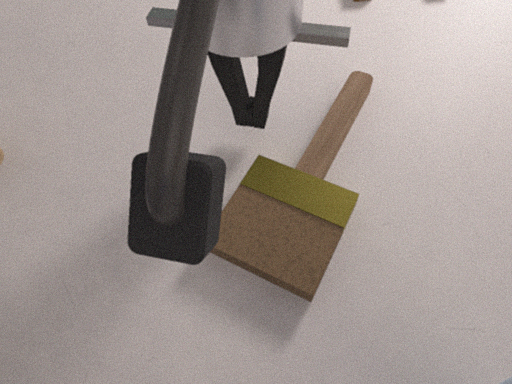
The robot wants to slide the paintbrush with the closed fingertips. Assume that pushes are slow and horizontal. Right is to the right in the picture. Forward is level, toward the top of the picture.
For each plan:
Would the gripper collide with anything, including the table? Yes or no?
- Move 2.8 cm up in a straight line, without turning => No
